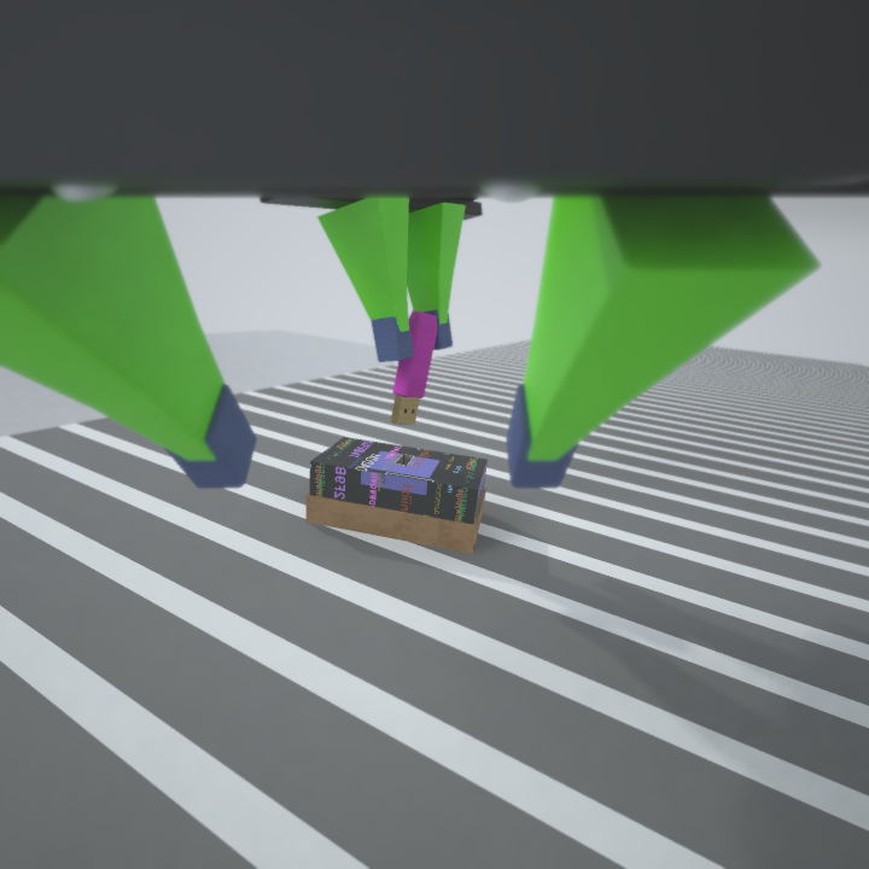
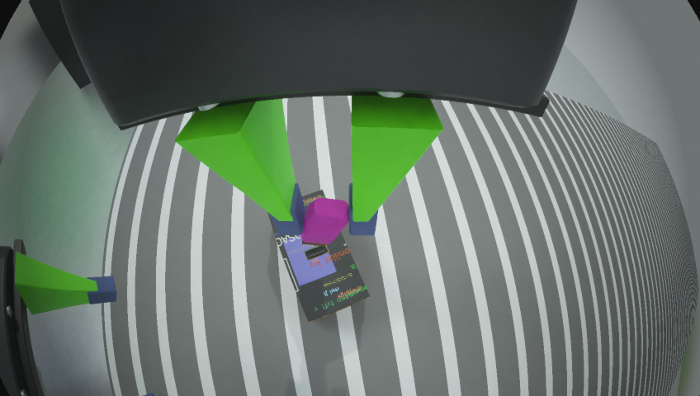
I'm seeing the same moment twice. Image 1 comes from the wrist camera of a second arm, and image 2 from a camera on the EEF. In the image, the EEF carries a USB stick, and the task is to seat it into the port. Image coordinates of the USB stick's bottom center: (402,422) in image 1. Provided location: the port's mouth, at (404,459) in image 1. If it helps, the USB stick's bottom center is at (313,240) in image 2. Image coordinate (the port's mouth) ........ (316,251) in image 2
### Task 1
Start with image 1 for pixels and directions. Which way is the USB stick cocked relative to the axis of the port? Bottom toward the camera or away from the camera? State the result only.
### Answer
Toward
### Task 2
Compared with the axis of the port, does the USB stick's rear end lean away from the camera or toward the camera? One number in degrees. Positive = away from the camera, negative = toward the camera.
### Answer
7
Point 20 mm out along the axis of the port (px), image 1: (408,416)
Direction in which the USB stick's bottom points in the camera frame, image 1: [-0.20, 0.97, 0.16]
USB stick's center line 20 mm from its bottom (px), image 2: (319,230)
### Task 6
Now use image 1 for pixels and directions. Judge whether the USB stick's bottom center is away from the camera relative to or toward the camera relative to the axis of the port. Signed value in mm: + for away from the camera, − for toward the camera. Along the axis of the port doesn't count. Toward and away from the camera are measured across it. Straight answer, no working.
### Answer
1
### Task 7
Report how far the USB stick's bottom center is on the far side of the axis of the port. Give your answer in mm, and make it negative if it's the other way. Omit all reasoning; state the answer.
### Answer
1
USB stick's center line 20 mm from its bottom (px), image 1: (411,377)
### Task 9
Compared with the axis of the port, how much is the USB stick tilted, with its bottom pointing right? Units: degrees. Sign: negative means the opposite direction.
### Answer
-7
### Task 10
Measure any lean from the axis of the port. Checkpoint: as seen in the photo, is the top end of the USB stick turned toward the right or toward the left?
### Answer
right
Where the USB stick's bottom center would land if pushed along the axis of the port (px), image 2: (315,248)
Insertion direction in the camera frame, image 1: [-0.09, 0.95, 0.29]
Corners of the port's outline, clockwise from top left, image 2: (304,251), (325,243), (328,251), (307,259)
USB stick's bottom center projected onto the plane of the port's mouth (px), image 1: (400,458)
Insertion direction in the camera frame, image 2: [-0.11, 0.38, 0.92]
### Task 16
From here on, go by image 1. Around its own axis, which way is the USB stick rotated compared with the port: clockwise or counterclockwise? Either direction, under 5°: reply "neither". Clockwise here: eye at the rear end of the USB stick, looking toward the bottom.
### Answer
Clockwise
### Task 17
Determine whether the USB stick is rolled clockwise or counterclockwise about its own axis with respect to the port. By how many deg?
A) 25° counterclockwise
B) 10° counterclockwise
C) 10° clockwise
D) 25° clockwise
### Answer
D
